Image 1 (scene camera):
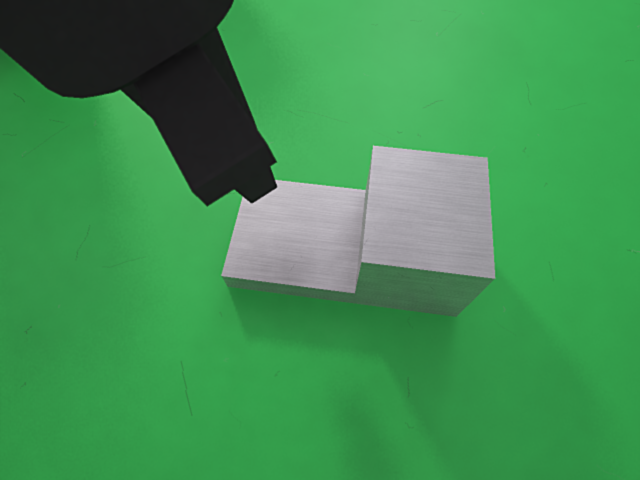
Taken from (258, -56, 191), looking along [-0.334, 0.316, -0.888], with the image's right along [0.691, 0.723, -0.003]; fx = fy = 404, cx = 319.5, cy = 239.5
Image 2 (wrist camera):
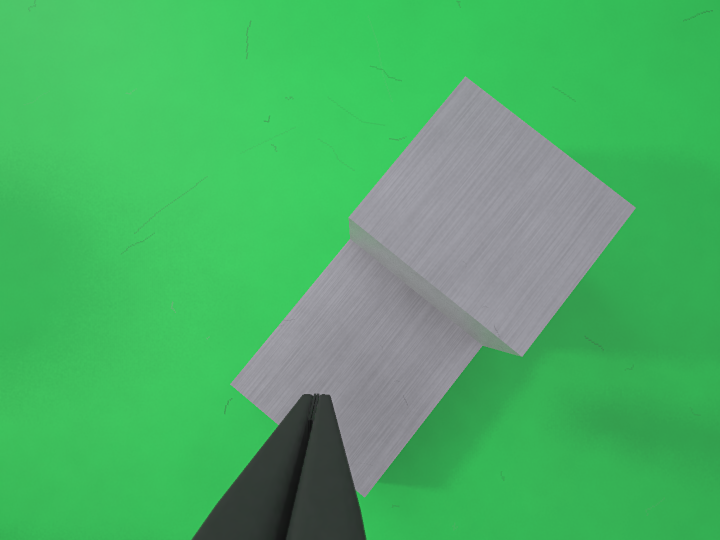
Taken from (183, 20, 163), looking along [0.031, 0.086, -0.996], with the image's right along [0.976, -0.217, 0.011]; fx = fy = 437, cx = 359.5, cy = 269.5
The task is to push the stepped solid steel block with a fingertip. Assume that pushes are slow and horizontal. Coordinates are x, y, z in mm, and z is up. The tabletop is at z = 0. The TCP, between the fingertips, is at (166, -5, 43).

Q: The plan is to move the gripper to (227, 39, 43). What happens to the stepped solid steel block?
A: It slides along with almost no turn.

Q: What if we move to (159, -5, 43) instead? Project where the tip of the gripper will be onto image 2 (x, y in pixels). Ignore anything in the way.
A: (288, 423)

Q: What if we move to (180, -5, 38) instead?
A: (367, 401)
